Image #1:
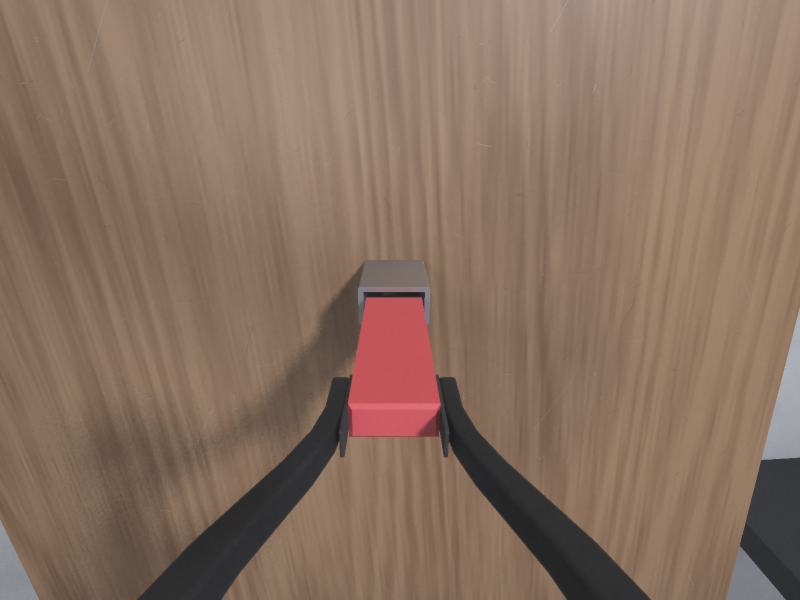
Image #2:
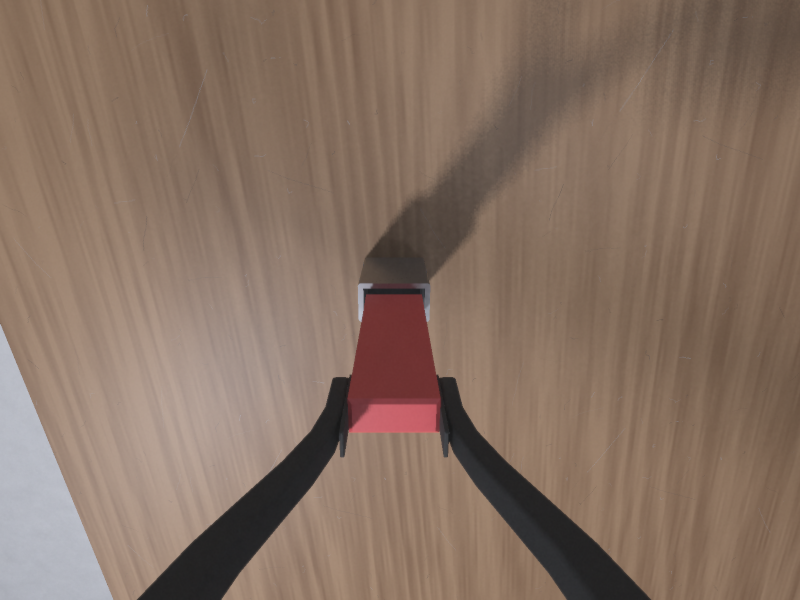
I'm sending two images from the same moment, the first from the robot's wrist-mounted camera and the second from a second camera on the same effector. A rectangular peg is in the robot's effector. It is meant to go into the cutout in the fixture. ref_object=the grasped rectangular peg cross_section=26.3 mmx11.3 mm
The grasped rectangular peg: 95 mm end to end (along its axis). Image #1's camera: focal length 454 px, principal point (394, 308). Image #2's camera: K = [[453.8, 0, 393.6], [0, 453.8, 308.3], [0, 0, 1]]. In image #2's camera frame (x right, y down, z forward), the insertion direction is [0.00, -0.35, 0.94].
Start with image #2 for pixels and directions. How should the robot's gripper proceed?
It's lined up and straight, so slide it straight in.
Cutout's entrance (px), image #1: (394, 306)
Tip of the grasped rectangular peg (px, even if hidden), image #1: (394, 307)
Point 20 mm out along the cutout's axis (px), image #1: (394, 321)
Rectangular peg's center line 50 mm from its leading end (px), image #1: (394, 353)
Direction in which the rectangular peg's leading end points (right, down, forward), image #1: [0.00, -0.35, 0.94]
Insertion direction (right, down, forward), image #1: [0.00, -0.35, 0.94]
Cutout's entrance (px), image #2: (394, 303)
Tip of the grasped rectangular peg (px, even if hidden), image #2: (394, 304)
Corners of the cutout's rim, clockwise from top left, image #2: (363, 288), (424, 288), (424, 317), (363, 317)
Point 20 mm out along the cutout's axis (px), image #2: (394, 318)
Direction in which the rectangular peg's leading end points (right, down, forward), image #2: [0.00, -0.35, 0.94]
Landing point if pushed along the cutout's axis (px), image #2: (394, 303)
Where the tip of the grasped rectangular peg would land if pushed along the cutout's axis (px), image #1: (394, 306)
